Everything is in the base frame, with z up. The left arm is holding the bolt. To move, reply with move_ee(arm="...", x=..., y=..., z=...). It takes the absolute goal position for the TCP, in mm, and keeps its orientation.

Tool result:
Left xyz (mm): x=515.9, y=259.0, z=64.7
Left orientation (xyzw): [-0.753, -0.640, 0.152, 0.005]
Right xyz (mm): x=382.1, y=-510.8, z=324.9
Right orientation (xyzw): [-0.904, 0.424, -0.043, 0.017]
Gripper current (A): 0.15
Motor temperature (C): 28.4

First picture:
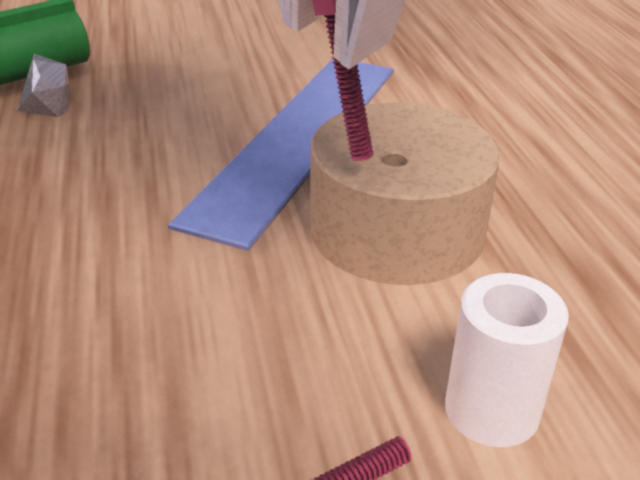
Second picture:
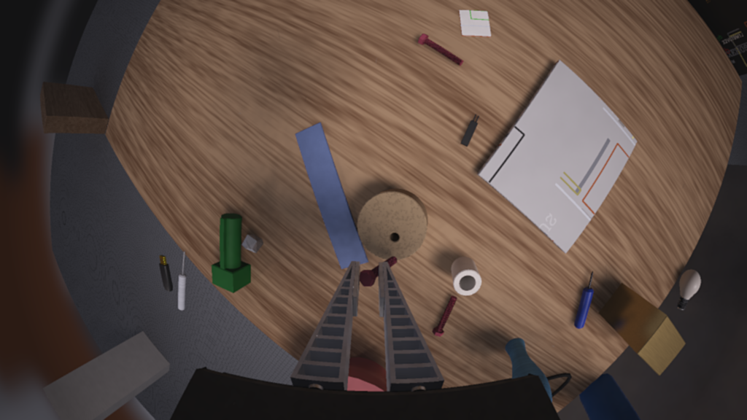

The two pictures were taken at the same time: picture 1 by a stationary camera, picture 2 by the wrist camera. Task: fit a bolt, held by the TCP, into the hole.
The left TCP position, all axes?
x=515.9, y=259.0, z=64.7

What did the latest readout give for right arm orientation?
[-0.904, 0.424, -0.043, 0.017]

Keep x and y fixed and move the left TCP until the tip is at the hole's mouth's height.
move_ee(arm="left", x=515.9, y=259.0, z=57.4)
